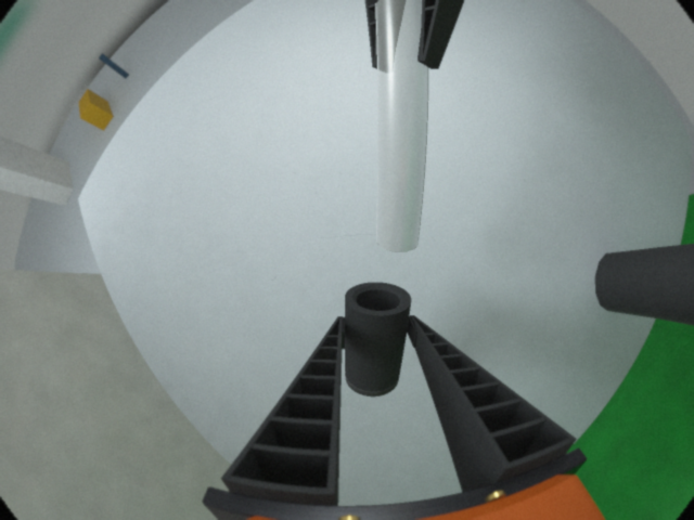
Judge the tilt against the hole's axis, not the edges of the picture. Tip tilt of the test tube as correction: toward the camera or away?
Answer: As correction, the tip should be tilted 10° toward the camera.
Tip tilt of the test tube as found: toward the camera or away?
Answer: As found, the tip is tilted 10° away from the camera.
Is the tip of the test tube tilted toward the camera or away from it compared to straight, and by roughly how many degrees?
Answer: Away from the camera, 10°
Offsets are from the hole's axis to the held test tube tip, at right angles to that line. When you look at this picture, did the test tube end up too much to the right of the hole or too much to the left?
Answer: right
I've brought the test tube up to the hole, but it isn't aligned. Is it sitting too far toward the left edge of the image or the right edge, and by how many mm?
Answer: The right edge, 8.7 mm
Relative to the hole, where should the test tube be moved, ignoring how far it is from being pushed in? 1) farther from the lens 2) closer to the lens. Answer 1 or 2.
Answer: 2
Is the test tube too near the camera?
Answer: No
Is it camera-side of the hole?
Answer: No.
